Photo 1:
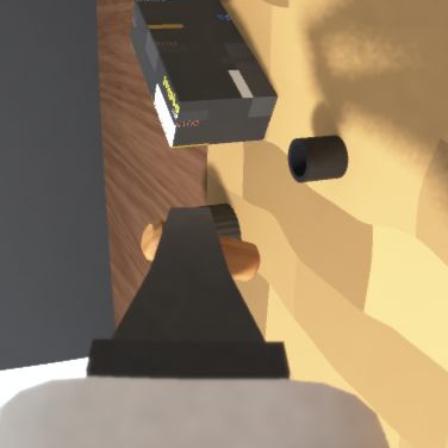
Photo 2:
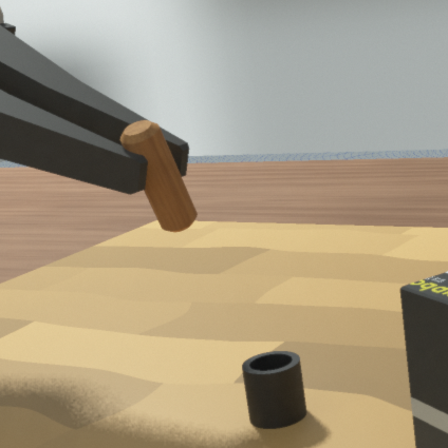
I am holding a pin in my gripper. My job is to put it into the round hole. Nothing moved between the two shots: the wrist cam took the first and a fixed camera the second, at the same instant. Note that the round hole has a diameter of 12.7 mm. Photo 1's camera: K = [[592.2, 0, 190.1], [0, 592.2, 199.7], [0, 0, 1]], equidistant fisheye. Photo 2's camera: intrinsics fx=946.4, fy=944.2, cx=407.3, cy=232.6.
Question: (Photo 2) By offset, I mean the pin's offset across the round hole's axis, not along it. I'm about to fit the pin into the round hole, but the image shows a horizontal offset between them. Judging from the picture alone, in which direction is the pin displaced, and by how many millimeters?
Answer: Left, 20.5 mm.

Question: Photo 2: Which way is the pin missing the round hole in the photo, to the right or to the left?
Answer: It's missing it to the left.

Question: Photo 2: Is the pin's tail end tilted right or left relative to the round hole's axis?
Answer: left

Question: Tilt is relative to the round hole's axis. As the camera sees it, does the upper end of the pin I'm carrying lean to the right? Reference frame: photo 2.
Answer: No

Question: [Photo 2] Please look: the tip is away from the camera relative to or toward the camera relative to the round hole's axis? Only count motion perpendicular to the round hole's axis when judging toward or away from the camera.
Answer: away

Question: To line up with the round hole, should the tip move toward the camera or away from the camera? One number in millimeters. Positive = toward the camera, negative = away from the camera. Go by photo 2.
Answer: 38.8

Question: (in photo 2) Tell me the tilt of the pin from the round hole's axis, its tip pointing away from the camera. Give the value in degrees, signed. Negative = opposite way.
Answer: 18

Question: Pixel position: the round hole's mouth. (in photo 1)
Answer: (298, 160)

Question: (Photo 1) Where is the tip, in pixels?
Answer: (252, 263)

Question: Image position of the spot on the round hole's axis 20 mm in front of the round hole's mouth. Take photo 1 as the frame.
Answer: (250, 165)

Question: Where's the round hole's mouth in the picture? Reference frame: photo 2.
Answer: (270, 362)

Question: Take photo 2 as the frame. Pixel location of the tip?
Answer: (181, 224)

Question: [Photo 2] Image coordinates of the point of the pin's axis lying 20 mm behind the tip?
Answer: (157, 172)

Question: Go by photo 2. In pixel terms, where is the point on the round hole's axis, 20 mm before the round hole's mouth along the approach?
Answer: (261, 298)

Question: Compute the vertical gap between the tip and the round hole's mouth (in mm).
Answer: 36.4

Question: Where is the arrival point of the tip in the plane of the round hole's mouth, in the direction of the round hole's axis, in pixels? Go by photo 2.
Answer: (198, 330)

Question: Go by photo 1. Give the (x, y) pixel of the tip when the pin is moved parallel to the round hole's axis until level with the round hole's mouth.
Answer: (350, 246)

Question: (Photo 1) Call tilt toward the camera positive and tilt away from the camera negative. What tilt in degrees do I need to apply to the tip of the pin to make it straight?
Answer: +8°
